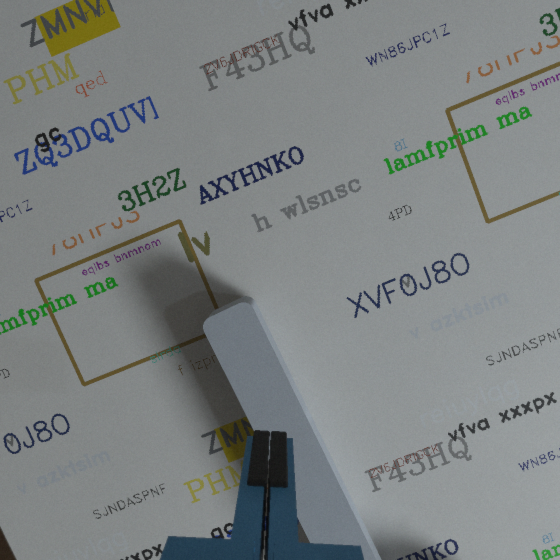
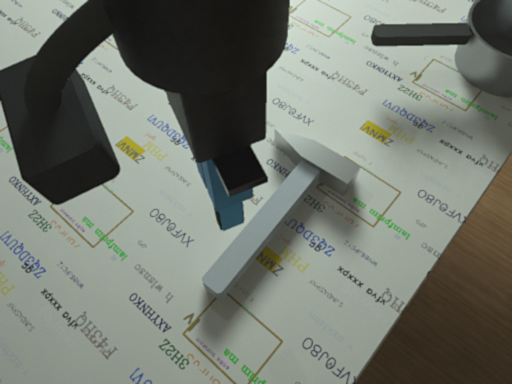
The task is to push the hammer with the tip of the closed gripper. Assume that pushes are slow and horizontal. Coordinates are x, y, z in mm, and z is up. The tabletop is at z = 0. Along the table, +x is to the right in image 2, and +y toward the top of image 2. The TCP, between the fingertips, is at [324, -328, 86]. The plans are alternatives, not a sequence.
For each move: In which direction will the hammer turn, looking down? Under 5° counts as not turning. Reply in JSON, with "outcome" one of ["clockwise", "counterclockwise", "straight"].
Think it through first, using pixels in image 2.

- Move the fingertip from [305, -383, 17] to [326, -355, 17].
Center of mass: [314, 168]
Path: [211, 310] to [236, 280]
Looking along the push, its line passes 11 mm right of the center of mass.
The fingertip meets that side 50° from head-on, so it slides along it, and the force ends up near the center of mass.
Answer: {"outcome": "straight"}

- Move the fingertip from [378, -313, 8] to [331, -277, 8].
Center of mass: [314, 168]
Path: [290, 241] to [243, 210]
Looking along the push, its line passes 84 mm left of the center of mass.
Pushing on the left turns it clockwise.
Answer: {"outcome": "clockwise"}
